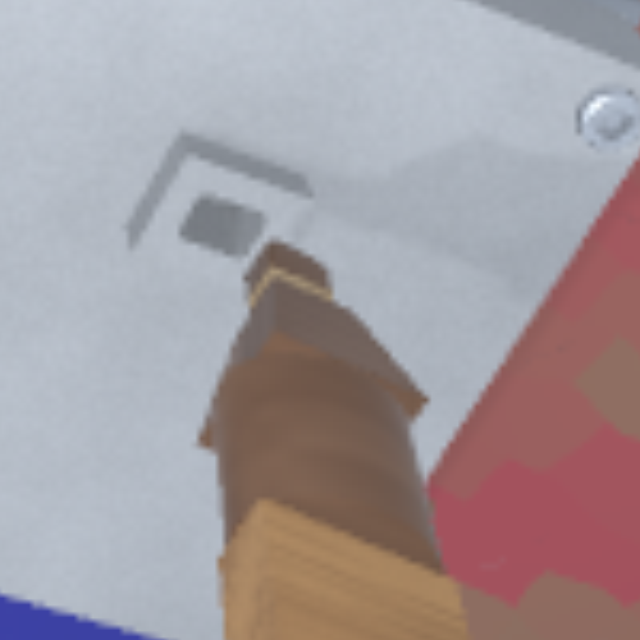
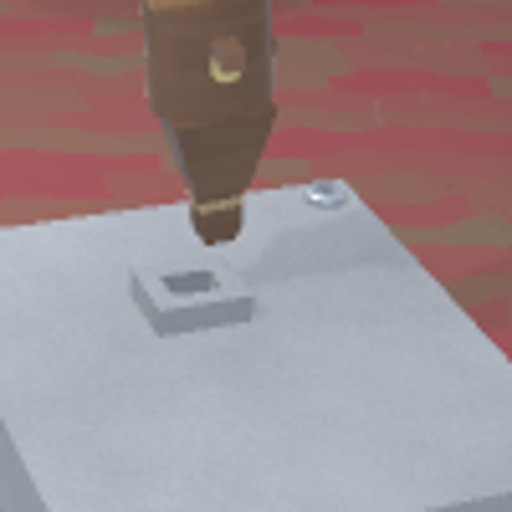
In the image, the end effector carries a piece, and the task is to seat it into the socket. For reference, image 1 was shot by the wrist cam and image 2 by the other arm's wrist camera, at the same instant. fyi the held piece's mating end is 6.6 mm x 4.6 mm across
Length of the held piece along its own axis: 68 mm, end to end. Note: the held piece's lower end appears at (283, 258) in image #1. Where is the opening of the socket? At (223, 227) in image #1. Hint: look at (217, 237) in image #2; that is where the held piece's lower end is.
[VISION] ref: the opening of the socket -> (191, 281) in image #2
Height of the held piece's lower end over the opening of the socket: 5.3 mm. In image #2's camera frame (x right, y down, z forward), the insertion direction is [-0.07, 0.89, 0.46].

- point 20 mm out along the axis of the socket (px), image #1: (266, 365)
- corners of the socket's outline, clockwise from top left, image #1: (201, 192), (271, 216), (244, 262), (175, 238)
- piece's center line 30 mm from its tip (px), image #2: (208, 47)
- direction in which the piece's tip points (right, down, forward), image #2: [0.01, 0.85, 0.52]
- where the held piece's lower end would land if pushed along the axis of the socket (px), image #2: (215, 270)
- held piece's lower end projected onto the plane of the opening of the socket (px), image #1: (271, 225)

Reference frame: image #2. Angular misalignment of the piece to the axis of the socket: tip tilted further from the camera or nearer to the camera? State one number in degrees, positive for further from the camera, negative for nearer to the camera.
+4

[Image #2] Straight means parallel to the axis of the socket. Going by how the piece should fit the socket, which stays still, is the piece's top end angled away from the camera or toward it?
The top end is angled 4 degrees toward the camera.

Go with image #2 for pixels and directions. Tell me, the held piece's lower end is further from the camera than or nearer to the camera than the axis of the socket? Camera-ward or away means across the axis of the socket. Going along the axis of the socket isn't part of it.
further

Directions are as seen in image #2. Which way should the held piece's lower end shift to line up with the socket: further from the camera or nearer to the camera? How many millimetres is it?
nearer, 3.4 mm

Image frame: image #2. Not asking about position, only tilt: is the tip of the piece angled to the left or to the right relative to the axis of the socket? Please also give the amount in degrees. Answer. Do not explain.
right, 5°

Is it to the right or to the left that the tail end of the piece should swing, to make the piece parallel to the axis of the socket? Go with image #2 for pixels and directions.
right

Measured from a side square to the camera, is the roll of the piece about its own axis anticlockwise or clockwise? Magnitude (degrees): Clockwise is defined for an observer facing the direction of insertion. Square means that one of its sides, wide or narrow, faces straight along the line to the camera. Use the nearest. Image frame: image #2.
Can't tell exactly from this view: probably between 21° clockwise and 28° anticlockwise. I'd look again from closer, or from another side.

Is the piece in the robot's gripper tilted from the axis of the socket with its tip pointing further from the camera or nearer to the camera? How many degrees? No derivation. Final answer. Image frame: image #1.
further, 3°
